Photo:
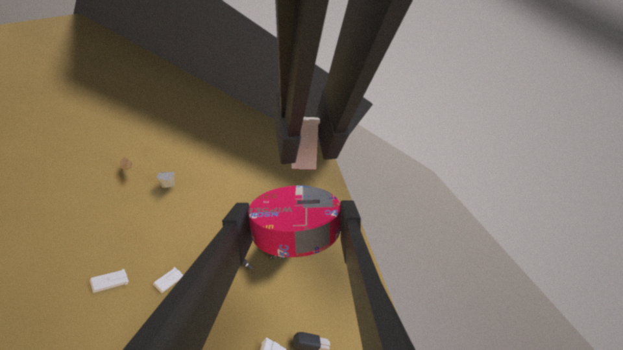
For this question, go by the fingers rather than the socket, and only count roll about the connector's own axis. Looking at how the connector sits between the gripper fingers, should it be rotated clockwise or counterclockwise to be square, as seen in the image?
Counterclockwise
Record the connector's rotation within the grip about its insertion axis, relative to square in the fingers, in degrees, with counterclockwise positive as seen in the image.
-14°
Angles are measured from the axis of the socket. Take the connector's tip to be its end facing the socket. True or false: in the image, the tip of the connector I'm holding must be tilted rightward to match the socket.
True
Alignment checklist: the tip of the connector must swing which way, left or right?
right
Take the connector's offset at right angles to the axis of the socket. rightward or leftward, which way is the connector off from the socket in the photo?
leftward
